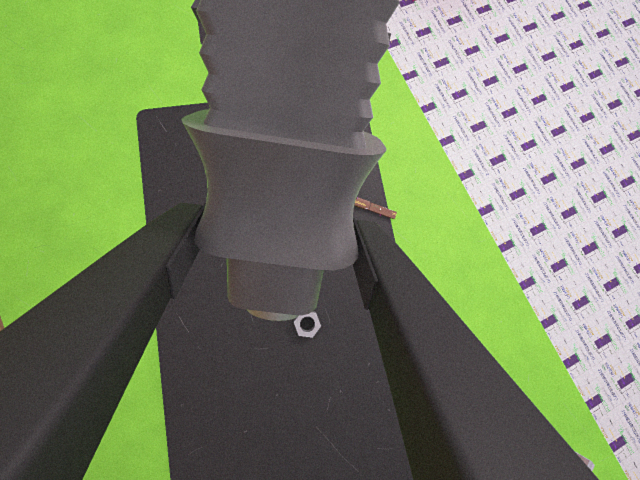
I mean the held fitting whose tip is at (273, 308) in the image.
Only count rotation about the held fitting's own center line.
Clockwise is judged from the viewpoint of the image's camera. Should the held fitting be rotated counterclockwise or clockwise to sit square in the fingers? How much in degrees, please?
5° counterclockwise
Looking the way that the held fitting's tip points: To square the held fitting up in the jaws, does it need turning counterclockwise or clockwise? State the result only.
counterclockwise
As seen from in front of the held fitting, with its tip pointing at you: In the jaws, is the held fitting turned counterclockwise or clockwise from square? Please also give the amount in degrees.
5° counterclockwise
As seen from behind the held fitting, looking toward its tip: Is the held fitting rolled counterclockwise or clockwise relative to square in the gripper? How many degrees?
5° clockwise
